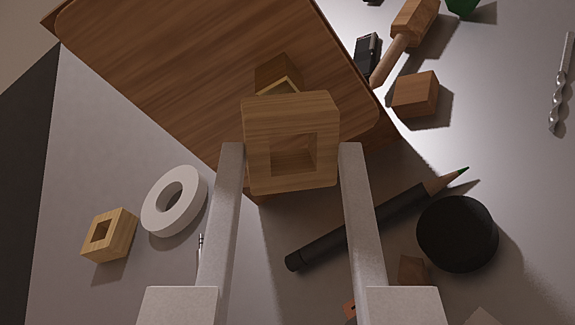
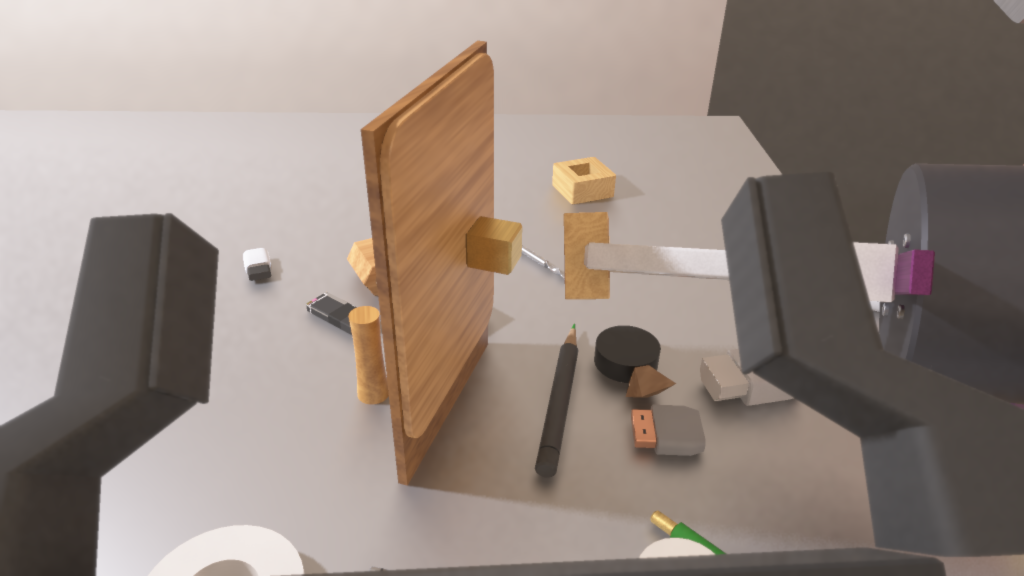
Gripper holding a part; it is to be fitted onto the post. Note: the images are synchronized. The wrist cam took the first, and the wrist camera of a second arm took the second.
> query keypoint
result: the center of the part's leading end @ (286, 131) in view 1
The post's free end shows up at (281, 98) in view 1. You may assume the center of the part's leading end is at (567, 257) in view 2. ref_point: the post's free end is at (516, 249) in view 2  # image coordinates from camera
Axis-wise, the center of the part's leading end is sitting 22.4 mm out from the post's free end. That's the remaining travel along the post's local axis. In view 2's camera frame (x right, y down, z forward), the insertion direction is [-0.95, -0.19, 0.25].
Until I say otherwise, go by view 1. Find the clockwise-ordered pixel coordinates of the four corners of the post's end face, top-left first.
(258, 95), (286, 79), (303, 101), (276, 116)
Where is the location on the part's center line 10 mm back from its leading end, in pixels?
(290, 144)
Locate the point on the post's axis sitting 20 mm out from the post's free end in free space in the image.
(284, 128)
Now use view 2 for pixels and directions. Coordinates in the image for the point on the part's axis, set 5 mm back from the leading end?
(579, 257)
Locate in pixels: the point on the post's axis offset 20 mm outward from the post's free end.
(561, 257)
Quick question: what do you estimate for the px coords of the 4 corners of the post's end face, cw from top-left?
(522, 226), (521, 255), (511, 272), (511, 242)
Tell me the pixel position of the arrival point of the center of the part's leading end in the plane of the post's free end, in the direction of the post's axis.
(517, 248)
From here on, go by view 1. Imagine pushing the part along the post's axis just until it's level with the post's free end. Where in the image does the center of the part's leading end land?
(282, 97)
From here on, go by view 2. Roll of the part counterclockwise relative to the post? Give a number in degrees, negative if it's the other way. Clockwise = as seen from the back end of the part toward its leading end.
-33
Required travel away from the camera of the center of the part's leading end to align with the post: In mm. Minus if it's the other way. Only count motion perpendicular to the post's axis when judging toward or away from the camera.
-1
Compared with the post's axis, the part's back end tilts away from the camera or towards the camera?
Away
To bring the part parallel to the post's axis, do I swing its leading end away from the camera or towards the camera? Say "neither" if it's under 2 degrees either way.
Away
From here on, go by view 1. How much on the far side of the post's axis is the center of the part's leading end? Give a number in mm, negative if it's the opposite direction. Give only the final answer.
0
